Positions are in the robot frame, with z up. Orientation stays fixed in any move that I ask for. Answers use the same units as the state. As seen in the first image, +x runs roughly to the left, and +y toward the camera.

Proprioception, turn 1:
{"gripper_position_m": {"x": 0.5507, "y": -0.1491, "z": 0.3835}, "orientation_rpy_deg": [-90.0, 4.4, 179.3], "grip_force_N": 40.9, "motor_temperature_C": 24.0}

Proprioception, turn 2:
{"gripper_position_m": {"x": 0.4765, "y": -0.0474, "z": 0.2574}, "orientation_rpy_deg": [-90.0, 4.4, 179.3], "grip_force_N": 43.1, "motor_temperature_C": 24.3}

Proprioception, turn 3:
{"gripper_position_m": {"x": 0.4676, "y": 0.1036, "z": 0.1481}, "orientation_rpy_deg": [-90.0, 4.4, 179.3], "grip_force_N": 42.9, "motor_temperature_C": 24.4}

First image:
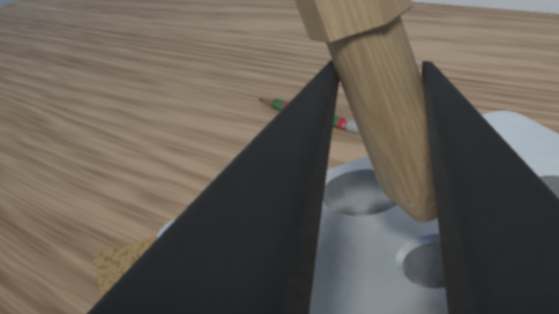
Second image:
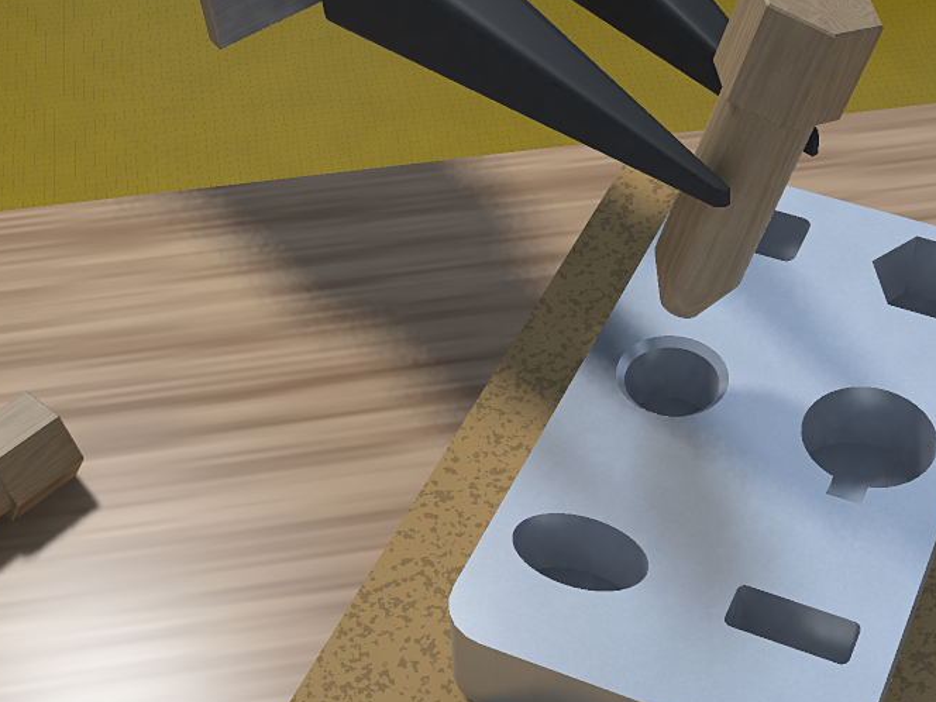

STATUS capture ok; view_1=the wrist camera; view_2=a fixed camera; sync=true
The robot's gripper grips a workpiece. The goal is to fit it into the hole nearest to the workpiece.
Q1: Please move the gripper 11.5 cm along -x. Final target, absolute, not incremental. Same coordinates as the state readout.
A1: {"x": 0.3526, "y": 0.1036, "z": 0.1481}
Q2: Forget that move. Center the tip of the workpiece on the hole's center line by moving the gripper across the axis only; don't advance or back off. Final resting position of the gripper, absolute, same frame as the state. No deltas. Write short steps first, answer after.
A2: Now at {"x": 0.4676, "y": 0.1036, "z": 0.1481}
Move by {"x": -0.0025, "y": -0.0022, "z": 0.0000}
x: 0.4676 - 0.0025 = 0.4651
y: 0.1036 - 0.0022 = 0.1014
z: 0.1481 + 0.0000 = 0.1481
Final answer: {"x": 0.4651, "y": 0.1014, "z": 0.1481}
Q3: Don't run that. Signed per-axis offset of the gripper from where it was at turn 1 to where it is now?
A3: {"x": -0.0831, "y": 0.2527, "z": -0.2354}
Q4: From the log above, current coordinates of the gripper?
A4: {"x": 0.4676, "y": 0.1036, "z": 0.1481}
